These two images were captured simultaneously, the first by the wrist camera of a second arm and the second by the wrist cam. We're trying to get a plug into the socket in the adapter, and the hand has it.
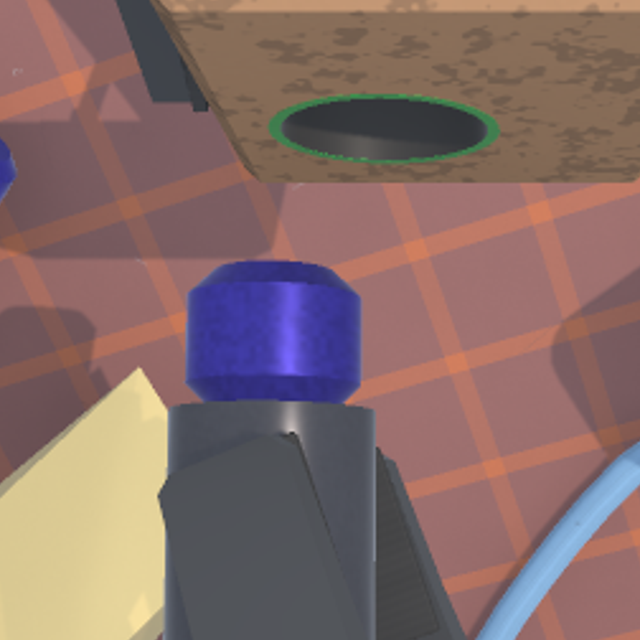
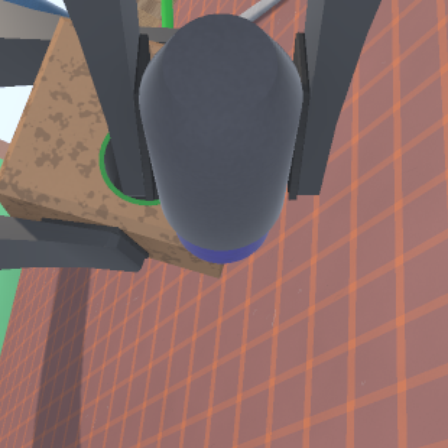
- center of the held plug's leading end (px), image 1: (275, 272)
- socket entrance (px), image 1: (384, 131)
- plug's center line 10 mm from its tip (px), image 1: (274, 371)
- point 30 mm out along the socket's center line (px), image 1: (382, 476)
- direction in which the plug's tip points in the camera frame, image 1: [0.00, -1.00, 0.10]
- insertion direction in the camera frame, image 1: [0.00, -1.00, 0.09]
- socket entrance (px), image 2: (149, 158)
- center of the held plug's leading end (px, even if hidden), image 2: (222, 222)
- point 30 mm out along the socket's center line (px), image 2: (131, 74)
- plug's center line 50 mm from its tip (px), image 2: (219, 66)
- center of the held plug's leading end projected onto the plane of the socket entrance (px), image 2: (222, 238)
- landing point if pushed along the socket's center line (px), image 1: (276, 187)
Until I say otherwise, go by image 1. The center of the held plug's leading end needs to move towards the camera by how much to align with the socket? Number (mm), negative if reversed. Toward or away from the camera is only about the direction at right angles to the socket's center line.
19.9
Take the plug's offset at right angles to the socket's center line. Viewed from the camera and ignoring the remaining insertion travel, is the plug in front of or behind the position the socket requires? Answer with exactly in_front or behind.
behind
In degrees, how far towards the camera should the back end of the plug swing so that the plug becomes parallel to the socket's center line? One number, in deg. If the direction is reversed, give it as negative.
-1
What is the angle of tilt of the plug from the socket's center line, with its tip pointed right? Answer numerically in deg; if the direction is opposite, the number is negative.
0
